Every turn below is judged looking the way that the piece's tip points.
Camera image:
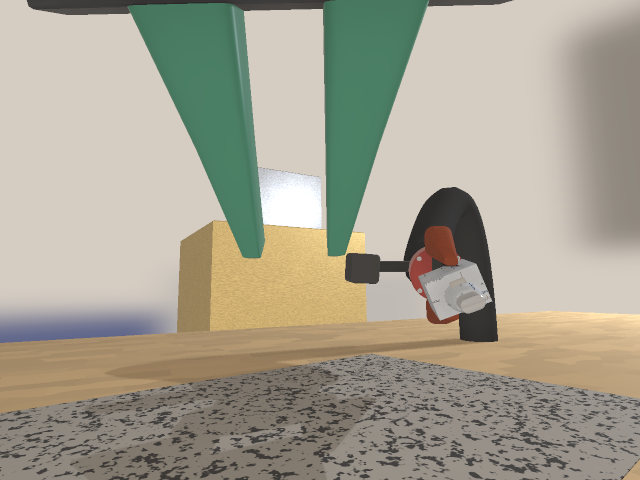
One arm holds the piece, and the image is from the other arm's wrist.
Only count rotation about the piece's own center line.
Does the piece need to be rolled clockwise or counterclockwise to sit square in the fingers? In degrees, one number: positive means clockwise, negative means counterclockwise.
-21

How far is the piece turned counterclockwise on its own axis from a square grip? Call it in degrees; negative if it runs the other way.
-21
